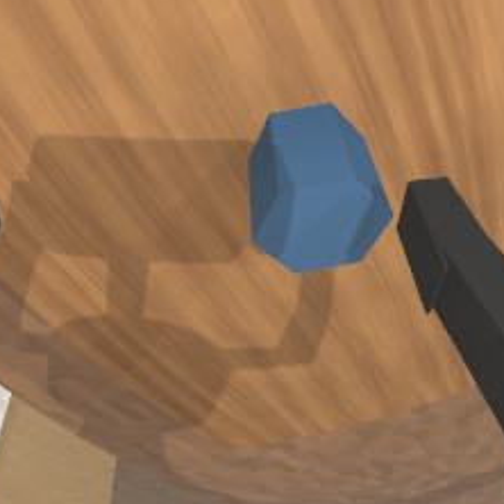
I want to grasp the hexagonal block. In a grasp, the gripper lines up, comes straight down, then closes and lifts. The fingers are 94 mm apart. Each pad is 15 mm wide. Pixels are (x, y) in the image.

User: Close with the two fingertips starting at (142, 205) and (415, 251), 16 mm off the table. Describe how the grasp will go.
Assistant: A finger catches its edge, and pushes it aside.
